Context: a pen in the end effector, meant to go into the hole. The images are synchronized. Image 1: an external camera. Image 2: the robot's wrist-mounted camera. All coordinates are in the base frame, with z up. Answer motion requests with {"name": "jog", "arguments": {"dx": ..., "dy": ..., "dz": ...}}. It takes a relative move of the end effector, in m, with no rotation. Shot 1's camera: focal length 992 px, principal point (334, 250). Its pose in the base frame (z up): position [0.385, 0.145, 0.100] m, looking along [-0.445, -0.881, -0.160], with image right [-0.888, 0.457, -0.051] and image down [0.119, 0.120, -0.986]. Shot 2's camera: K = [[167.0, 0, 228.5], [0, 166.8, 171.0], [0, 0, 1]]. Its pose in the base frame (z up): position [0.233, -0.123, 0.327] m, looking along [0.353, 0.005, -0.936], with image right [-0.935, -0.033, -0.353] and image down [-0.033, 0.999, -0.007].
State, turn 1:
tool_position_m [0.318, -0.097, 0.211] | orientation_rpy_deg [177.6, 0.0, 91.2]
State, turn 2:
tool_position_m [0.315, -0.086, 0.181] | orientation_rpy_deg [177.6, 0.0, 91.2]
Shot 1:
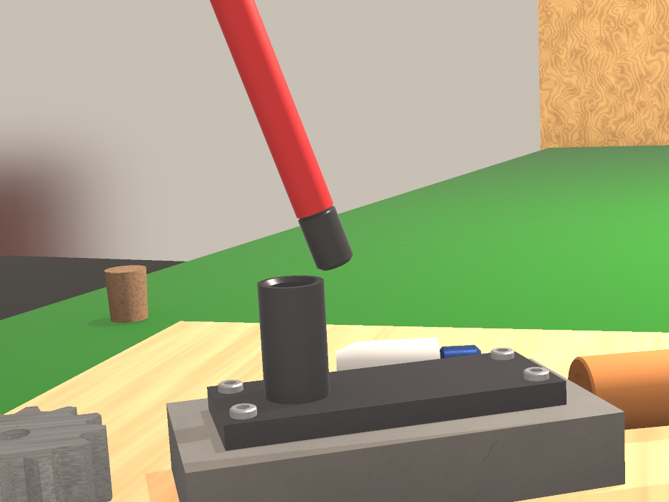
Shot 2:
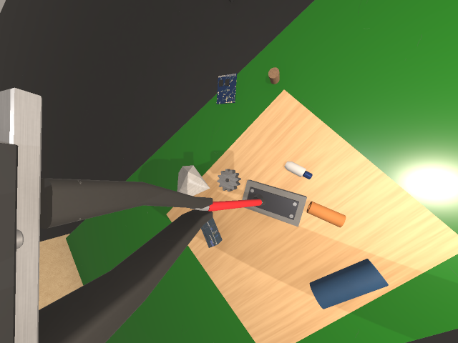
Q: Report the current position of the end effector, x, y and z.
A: [0.315, -0.086, 0.181]
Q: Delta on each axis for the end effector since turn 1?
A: [-0.003, 0.011, -0.030]
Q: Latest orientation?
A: [177.6, 0.0, 91.2]
